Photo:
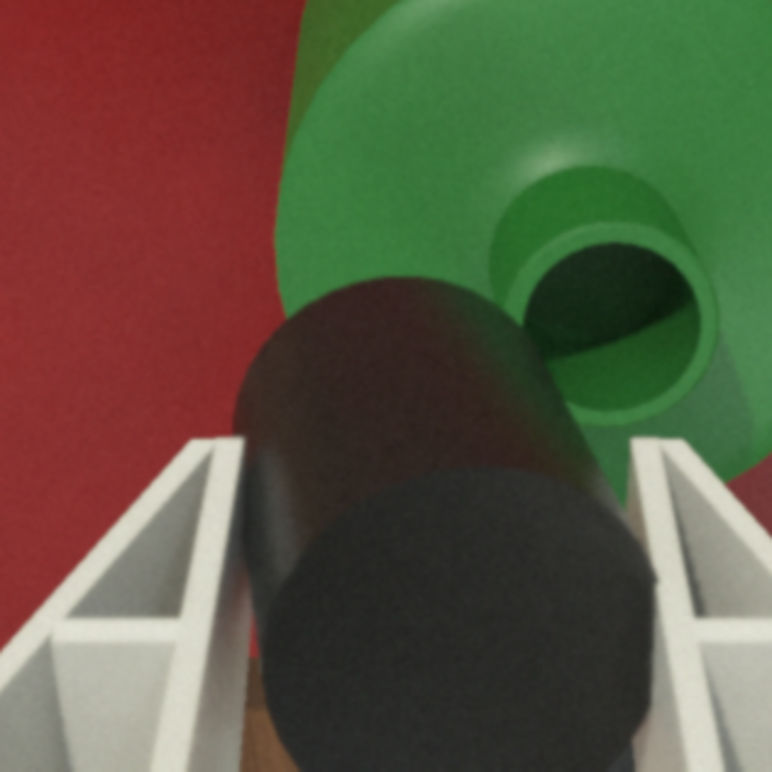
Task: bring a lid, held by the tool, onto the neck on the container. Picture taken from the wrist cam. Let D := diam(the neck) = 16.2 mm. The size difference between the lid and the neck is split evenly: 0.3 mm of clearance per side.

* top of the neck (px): (611, 327)
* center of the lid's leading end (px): (394, 427)
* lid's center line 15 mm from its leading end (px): (429, 534)
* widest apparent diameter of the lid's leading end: 326 px
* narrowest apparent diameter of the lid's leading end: 295 px
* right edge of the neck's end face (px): (719, 305)
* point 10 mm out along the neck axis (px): (629, 377)
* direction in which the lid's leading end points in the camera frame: [-0.15, -0.29, 0.94]
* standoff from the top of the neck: 20 mm
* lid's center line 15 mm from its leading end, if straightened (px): (399, 530)
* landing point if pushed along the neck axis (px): (389, 322)

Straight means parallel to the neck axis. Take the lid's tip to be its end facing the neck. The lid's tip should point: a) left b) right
b

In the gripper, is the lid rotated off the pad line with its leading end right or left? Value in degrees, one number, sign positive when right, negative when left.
-8.6

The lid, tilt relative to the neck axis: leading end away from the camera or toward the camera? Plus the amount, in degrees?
2.5° toward

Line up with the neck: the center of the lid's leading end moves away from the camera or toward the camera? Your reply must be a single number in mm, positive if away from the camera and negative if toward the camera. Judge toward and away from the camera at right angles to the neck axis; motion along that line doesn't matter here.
4

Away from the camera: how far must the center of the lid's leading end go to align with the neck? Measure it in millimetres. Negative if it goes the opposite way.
4
